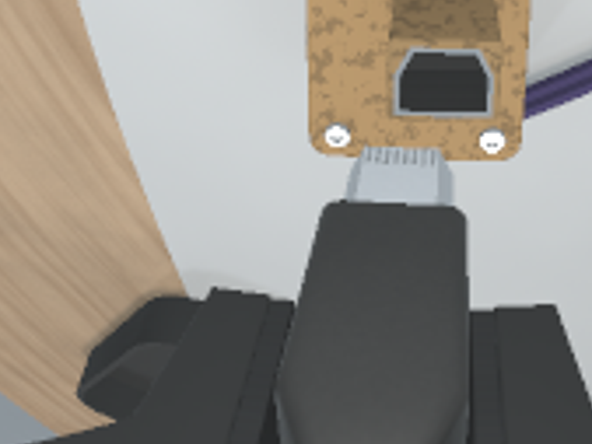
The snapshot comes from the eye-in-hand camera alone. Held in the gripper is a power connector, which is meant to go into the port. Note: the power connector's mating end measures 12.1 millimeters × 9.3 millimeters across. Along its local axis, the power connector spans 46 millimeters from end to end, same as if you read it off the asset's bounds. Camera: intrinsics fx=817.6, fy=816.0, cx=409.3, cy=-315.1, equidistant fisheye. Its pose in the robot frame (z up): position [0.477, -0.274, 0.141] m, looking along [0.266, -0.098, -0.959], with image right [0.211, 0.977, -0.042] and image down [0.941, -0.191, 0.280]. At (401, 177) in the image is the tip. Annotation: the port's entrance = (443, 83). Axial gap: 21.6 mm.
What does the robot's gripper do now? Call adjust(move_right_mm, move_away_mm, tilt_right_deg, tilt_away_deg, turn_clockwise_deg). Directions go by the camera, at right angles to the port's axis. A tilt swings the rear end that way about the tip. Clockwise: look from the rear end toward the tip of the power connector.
adjust(4.9, -2.4, 1, 0, 0)
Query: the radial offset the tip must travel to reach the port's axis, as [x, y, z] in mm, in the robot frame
[-1.1, 5.3, -0.7]
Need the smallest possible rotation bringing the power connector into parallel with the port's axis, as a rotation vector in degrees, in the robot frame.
[-1, 0, 0]
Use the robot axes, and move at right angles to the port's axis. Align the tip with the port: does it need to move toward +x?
no
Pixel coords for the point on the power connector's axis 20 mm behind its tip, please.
(389, 283)
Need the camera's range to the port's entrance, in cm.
12.0 cm
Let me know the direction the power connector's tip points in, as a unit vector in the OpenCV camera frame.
[0.05, 0.01, 1.00]
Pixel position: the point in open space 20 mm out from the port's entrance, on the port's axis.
(443, 156)
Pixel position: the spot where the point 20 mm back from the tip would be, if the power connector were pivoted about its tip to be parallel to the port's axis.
(392, 283)
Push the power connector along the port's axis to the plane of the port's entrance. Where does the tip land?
(408, 96)
